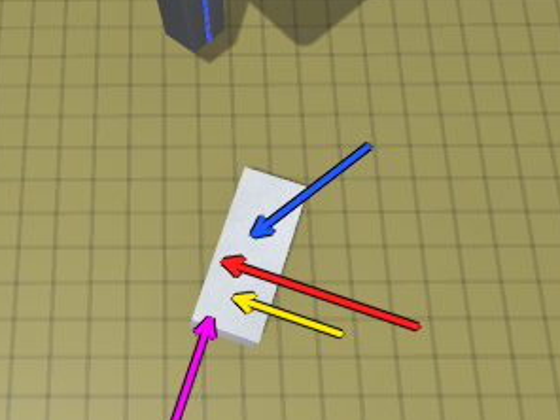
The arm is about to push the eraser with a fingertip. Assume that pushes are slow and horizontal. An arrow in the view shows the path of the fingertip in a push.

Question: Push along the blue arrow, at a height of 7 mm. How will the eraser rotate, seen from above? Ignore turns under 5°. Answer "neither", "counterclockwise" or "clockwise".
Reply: counterclockwise
